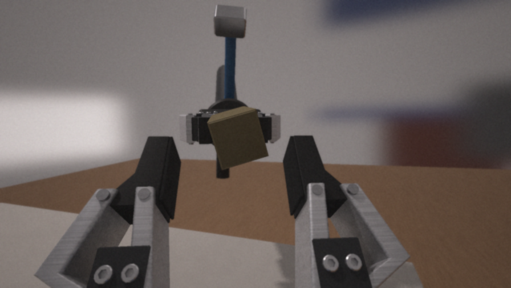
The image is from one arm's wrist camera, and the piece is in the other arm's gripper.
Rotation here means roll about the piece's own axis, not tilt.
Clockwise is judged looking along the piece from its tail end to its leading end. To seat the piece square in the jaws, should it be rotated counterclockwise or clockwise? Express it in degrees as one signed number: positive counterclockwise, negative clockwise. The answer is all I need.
15.8
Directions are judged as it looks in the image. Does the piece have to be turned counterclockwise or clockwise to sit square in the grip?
Clockwise
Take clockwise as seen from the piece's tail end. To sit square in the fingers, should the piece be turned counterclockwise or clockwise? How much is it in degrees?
Counterclockwise, 15.8 deg
